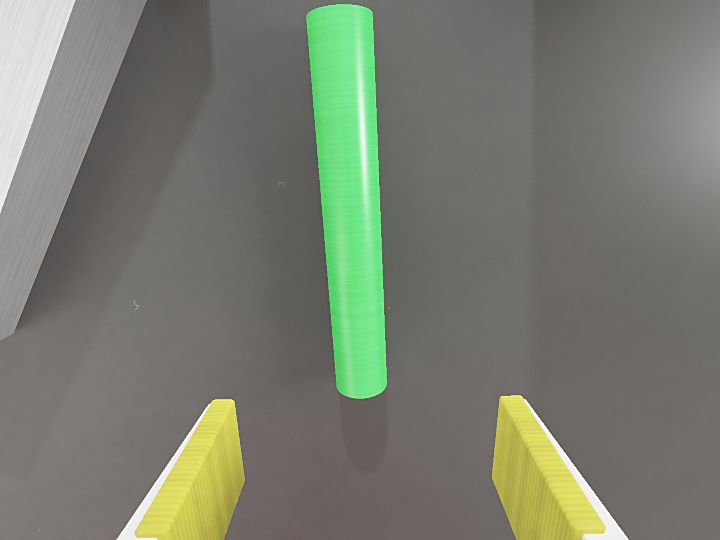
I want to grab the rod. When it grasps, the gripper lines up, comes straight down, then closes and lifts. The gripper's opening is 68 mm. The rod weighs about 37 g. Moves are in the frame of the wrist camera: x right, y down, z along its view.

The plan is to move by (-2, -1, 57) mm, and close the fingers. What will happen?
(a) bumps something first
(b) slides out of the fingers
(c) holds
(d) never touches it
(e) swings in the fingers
c

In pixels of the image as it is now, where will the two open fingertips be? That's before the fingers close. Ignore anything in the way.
(278, 378) and (443, 376)

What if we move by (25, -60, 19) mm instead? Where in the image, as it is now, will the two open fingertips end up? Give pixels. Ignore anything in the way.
(336, 227) and (551, 223)

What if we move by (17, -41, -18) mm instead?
(294, 289) and (602, 284)

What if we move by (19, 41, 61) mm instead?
(330, 474) and (491, 472)

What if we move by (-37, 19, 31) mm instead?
(162, 455) and (357, 453)

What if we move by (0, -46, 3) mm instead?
(243, 268) and (491, 263)
